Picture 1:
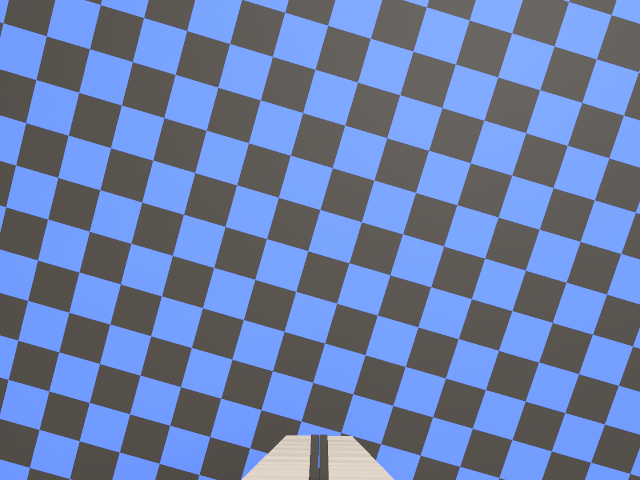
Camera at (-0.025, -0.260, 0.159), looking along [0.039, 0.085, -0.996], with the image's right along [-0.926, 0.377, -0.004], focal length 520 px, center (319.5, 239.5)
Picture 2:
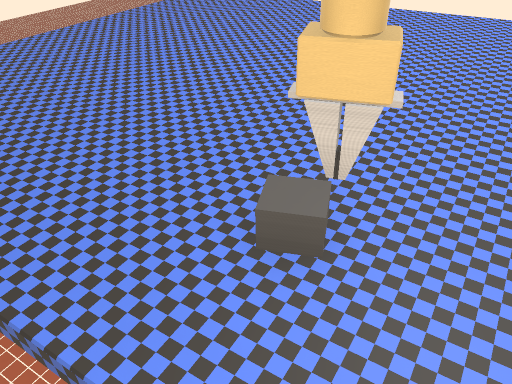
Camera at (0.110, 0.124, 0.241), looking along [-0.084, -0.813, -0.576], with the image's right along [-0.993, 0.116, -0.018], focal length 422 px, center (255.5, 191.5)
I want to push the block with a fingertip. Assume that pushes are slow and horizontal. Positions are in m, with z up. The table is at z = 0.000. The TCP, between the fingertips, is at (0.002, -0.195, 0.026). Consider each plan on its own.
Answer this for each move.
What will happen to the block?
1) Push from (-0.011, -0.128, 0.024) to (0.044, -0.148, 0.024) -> It slides along with almost no turn.
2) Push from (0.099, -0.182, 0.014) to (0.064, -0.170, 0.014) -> It slides, and turns clockwise by about 15° (seen from above).
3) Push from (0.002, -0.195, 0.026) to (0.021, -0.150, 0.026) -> It slides, and turns clockwise by about 25° (seen from above).
